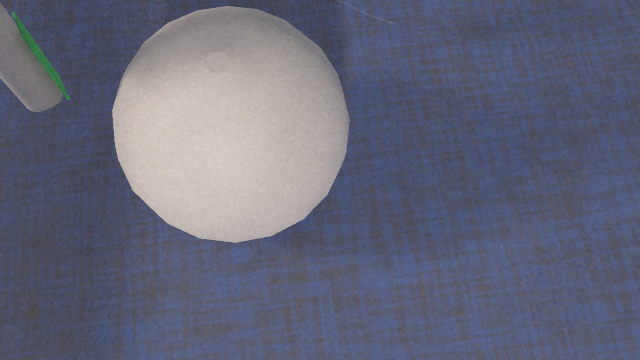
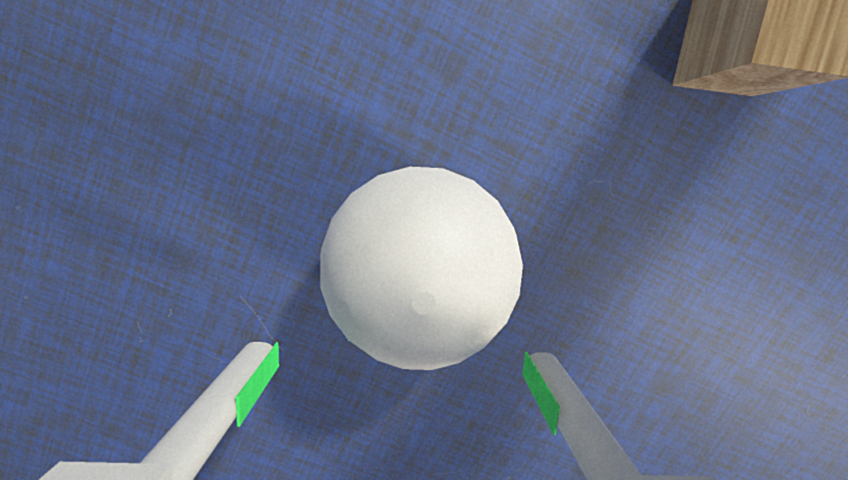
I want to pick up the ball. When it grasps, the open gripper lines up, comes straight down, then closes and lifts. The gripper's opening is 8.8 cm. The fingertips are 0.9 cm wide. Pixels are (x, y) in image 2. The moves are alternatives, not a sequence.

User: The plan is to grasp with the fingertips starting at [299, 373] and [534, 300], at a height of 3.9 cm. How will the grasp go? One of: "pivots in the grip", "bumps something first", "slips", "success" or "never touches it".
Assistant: slips

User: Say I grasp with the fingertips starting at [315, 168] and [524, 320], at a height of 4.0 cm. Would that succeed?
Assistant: Yes.
